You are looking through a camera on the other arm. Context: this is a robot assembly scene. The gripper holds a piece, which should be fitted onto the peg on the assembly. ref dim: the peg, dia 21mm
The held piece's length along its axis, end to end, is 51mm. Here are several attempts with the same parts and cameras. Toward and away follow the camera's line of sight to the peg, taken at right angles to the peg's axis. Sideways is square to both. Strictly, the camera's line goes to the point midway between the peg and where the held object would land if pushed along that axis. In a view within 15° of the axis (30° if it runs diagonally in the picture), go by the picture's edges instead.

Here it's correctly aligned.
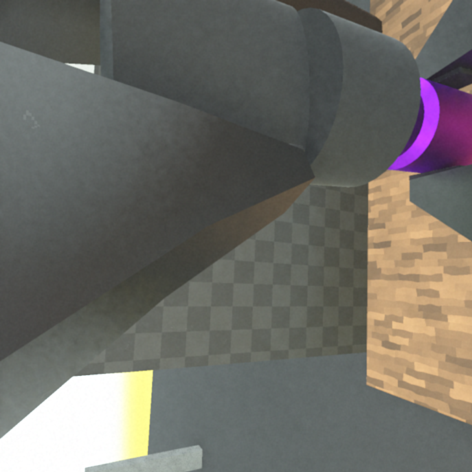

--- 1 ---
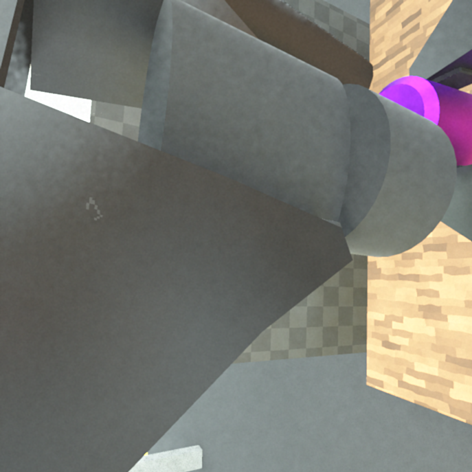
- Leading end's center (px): (384, 187)

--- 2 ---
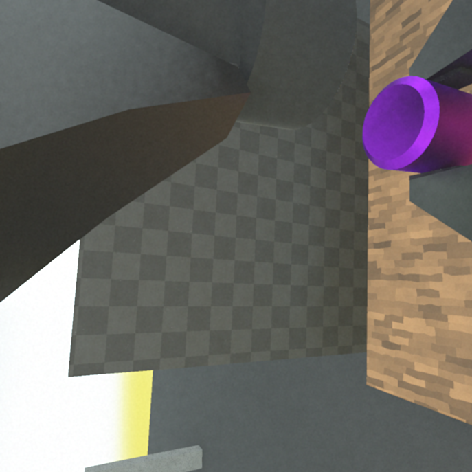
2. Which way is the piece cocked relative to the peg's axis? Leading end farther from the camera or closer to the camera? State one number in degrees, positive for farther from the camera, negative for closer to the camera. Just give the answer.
1
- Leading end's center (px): (303, 55)
